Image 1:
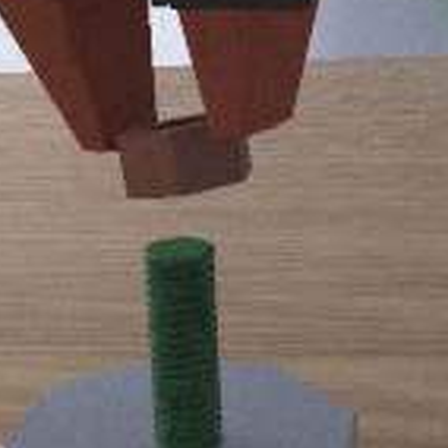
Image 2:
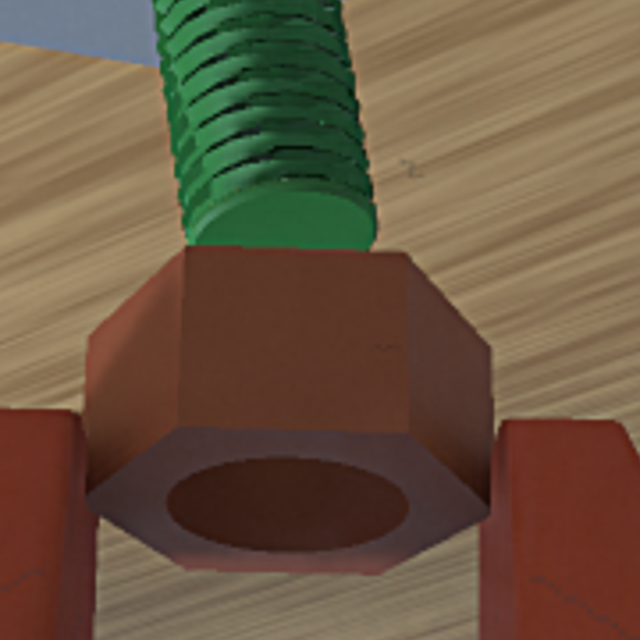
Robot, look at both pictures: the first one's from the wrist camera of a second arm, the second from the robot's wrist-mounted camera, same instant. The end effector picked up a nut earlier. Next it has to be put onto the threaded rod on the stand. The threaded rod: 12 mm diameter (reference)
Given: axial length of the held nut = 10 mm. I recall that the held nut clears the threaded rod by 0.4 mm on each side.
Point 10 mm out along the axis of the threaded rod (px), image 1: [175, 187]
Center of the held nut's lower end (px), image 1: [191, 184]
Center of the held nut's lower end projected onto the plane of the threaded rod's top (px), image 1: [193, 237]
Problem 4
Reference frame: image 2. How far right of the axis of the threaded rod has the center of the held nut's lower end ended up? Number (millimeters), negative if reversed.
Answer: -0.4
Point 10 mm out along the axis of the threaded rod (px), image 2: [307, 392]
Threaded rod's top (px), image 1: [178, 246]
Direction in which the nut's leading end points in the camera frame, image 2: [0.01, -0.93, 0.36]
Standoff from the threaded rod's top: 9.2 mm
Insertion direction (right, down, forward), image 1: [0.07, 0.94, 0.33]
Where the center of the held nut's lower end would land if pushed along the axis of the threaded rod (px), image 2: [268, 196]
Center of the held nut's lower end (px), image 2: [290, 337]
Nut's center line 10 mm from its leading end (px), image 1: [180, 123]
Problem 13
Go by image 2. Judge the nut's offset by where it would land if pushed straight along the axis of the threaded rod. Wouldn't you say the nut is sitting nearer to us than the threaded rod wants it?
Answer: Yes
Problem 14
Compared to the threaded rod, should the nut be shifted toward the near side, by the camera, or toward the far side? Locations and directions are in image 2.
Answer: Toward the far side, 5.3 mm.
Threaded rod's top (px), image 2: [283, 244]
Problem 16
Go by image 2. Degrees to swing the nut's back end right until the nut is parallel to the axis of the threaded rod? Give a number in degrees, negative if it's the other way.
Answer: 9
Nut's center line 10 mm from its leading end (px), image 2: [287, 504]
